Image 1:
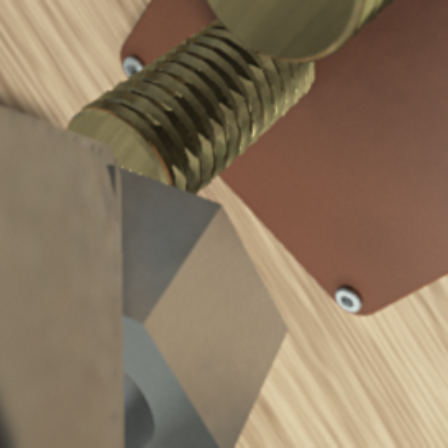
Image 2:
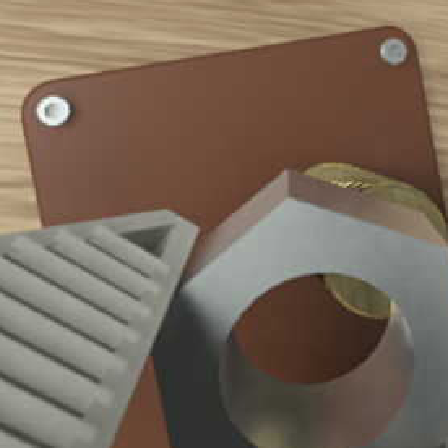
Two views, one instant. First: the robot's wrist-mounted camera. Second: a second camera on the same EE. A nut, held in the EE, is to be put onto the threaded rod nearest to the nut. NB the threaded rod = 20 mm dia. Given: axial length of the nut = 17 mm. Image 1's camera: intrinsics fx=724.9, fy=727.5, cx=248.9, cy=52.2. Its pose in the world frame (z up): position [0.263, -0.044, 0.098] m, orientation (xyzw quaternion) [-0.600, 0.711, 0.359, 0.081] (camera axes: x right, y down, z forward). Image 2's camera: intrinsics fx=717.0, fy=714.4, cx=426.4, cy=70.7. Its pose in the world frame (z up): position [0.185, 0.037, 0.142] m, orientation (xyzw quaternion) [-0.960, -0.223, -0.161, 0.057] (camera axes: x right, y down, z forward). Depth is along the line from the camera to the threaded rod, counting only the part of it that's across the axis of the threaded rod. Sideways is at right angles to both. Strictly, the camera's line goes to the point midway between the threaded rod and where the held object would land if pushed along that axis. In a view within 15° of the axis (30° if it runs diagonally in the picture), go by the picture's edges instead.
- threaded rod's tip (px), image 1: (113, 173)
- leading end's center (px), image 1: (151, 270)
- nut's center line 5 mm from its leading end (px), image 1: (130, 300)
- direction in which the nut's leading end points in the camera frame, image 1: [0.40, -0.49, 0.78]
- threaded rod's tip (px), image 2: (388, 251)
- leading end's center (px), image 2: (312, 307)
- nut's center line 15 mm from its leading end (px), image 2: (318, 359)
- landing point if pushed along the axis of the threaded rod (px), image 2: (303, 293)
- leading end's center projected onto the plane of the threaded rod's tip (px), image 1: (185, 237)

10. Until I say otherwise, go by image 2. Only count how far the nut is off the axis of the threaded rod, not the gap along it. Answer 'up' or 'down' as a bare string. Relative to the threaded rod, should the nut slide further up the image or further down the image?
up

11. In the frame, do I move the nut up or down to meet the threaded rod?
up

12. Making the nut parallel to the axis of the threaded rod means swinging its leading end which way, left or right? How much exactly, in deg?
left, 8°

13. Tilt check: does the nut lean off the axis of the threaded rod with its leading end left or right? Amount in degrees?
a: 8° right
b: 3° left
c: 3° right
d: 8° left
a

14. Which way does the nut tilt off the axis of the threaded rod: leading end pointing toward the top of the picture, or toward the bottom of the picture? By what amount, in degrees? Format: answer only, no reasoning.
up, 5°

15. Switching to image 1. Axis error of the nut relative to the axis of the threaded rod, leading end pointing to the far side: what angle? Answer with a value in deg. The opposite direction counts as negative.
4

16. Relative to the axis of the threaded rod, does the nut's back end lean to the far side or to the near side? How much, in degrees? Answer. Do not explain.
near side, 4°
